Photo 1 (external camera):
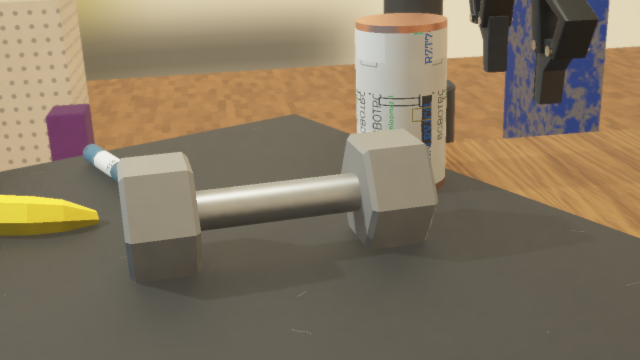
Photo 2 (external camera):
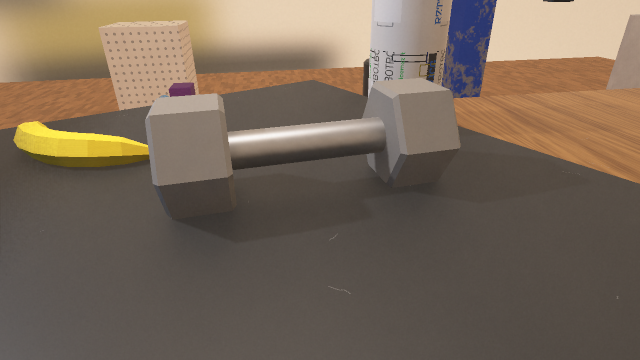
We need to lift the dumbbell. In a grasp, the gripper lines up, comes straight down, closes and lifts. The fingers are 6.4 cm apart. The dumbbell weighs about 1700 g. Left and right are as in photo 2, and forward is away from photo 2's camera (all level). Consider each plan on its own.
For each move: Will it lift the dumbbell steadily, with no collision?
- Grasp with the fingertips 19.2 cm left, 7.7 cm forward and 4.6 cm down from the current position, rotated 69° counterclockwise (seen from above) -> No
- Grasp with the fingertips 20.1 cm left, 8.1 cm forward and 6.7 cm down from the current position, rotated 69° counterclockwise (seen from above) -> No
